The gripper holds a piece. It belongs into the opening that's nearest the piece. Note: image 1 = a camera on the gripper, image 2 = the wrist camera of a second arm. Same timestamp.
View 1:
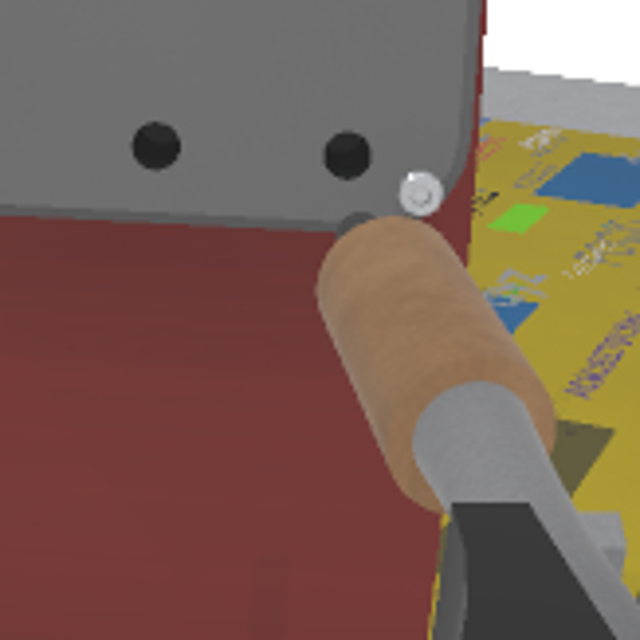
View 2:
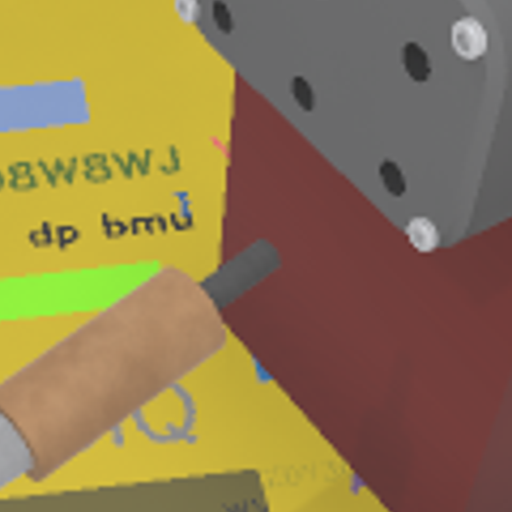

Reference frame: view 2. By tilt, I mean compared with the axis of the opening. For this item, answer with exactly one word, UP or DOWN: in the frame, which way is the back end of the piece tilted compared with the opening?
DOWN
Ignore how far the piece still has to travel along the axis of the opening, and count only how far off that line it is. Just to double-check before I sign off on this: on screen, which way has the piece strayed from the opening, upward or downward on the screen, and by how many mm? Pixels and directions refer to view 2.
Downward, 2 mm
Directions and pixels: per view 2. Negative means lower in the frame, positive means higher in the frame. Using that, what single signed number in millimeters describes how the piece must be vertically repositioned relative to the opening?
+2 mm
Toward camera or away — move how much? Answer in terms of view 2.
2 mm toward the camera.
